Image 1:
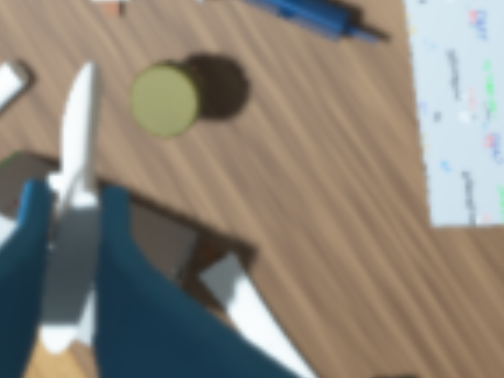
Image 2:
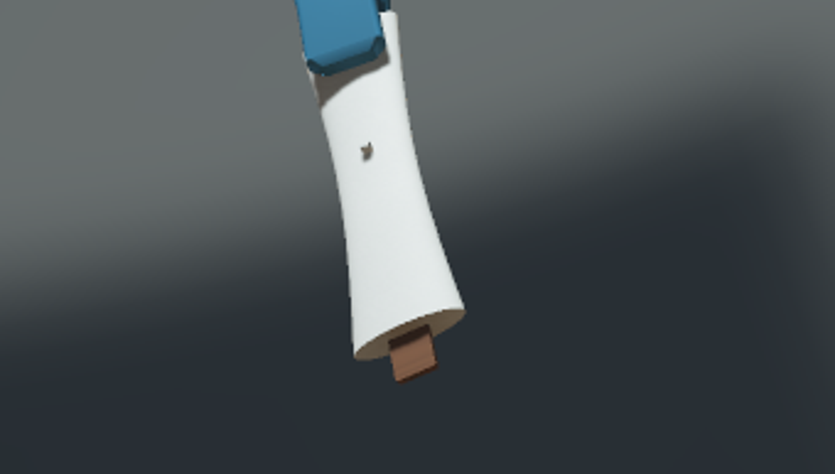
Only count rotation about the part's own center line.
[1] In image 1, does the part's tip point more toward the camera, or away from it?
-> Away
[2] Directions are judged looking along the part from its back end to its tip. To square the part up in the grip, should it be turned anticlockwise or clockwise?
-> Anticlockwise
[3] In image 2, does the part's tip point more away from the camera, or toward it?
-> Toward
